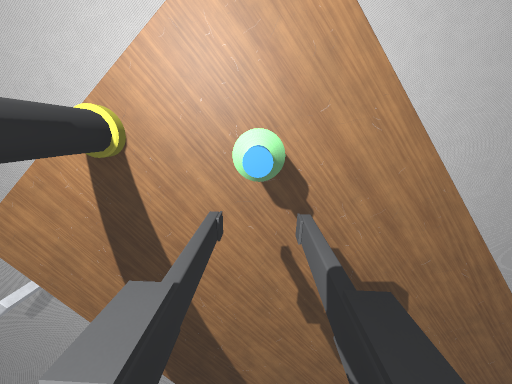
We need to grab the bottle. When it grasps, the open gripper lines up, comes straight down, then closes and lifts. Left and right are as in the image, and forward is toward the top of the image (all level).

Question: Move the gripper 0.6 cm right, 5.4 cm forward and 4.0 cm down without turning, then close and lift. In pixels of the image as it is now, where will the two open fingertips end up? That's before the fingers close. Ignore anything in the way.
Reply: [233, 156] and [298, 157]

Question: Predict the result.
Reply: It's held firmly, and lifts cleanly.

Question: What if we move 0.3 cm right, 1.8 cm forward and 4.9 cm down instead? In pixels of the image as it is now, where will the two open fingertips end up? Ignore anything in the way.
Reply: [233, 188] and [291, 189]

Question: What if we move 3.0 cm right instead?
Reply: [256, 222] and [330, 225]

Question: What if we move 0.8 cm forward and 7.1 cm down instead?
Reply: [234, 190] and [286, 192]

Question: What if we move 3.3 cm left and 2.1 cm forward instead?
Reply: [183, 199] and [258, 202]
